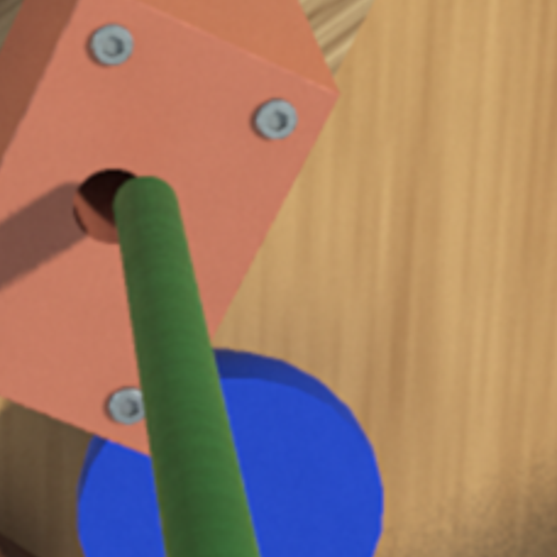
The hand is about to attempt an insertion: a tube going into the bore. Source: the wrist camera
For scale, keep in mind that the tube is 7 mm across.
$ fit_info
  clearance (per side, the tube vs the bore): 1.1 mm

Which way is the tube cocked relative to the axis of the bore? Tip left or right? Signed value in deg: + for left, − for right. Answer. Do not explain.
1.2

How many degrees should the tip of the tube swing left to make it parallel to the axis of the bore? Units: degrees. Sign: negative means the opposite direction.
-1.2

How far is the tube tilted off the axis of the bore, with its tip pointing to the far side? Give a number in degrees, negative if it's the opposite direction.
-0.6

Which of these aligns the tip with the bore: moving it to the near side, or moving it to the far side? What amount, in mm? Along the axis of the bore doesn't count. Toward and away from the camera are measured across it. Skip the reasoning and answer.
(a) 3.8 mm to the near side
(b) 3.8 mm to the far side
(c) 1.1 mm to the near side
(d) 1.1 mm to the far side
b

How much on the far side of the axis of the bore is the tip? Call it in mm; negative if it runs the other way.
-3.8
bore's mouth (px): (113, 206)
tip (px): (146, 206)
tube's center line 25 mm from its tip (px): (163, 295)
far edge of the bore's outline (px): (117, 243)
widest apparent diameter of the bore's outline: 81 px
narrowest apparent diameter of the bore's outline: 75 px
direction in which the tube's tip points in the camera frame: [-0.13, -0.38, 0.92]
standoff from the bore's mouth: 11.5 mm
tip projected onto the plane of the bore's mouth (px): (141, 171)
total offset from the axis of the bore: 5.3 mm
